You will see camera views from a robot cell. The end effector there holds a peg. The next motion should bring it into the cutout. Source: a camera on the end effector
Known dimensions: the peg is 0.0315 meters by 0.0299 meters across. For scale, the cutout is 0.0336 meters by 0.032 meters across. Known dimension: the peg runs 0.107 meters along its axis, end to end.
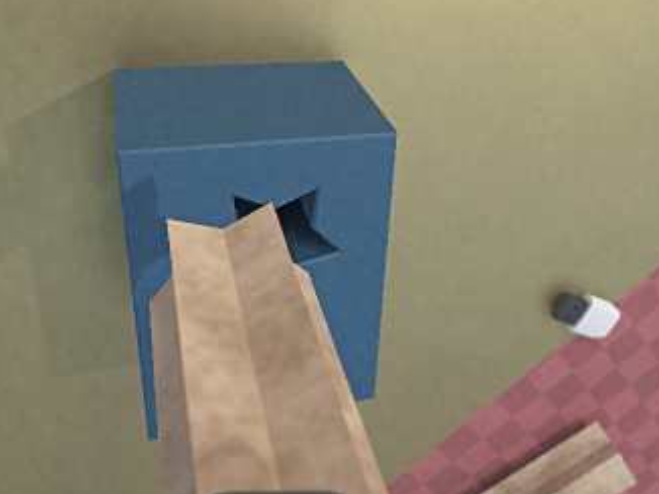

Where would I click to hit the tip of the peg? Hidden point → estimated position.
(228, 267)
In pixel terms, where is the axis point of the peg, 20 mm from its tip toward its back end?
(242, 334)
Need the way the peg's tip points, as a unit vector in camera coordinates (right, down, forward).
[-0.31, -0.50, 0.81]
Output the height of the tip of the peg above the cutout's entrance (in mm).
35.6 mm
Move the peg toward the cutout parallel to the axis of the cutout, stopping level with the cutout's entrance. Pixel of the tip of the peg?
(208, 182)
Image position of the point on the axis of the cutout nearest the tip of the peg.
(306, 331)
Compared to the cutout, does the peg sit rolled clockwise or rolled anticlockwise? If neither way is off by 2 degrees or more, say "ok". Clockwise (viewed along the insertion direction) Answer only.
Anticlockwise
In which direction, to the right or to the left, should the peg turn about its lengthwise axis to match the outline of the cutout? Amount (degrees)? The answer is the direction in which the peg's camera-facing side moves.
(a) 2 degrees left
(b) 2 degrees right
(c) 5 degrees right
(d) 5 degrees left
c
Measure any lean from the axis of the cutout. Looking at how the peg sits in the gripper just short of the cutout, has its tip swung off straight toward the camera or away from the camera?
Its tip has swung 2° toward the camera.
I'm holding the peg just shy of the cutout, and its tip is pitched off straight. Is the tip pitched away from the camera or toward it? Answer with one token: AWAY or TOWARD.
TOWARD
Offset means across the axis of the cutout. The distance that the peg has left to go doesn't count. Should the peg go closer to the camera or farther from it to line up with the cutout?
Farther
